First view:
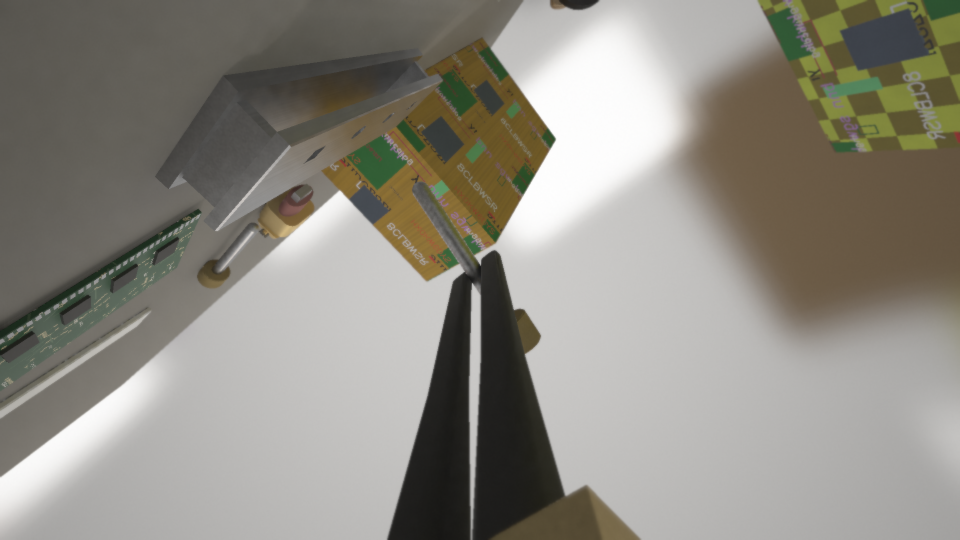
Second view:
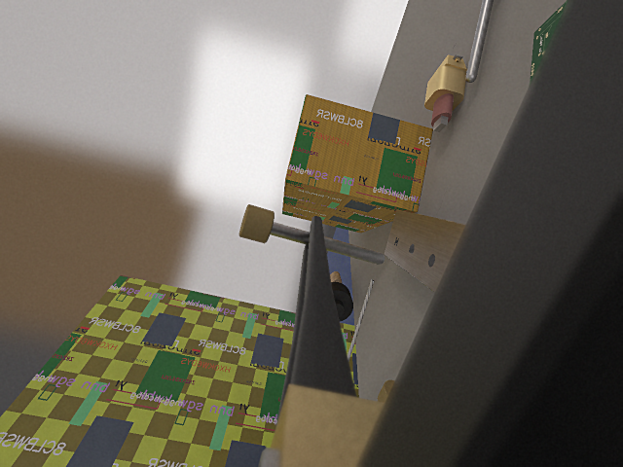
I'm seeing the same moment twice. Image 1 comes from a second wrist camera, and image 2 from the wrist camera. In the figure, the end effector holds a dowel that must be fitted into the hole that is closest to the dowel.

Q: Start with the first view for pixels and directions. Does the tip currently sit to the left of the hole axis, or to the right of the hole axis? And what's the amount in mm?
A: 3.0 mm right

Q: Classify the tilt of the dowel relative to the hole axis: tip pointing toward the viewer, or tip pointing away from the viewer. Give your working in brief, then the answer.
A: If it were straight, the dowel would be seen about 92° from end-on
It's seen about 85° from end-on
Its tail end leans 92 - 85 = 7° toward the viewer, so its tip points away from the viewer
Answer: away

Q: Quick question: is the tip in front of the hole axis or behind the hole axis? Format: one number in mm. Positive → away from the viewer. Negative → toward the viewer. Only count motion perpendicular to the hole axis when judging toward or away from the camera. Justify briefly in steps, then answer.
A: The first view: tip at (416, 182), hole at (358, 132)
The second view: tip at (383, 259), hole at (431, 260)
Let g be the gap along the axis, d the offset away from the first view's camera, and s the offset to the right in the first view
s ≈ 3.0 mm
In the first view it looks 22.2 mm out along the axis: 0.99 g + 0.13 d = 22.2
In the second view it looks 4.8 mm across the axis (down is positive): -0.56 d + 0.83 s = 4.8
Solving: g = 23.0 mm, d = -4.1 mm
Answer: -4.1

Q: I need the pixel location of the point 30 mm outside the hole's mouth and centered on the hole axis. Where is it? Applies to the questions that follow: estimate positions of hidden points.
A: (423, 205)

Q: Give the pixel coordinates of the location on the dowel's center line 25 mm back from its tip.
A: (459, 248)

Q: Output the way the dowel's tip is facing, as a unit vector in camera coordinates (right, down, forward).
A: [-0.55, -0.83, -0.15]

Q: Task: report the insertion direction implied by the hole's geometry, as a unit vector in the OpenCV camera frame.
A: [-0.64, -0.72, -0.27]

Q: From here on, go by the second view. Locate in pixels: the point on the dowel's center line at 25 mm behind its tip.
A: (334, 245)

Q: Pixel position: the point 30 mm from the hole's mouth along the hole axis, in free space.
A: (370, 245)

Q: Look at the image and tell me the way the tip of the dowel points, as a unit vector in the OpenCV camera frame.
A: [0.93, 0.27, 0.26]

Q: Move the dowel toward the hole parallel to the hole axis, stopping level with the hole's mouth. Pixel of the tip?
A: (431, 271)

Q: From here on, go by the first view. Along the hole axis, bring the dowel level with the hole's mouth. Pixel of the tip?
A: (364, 124)
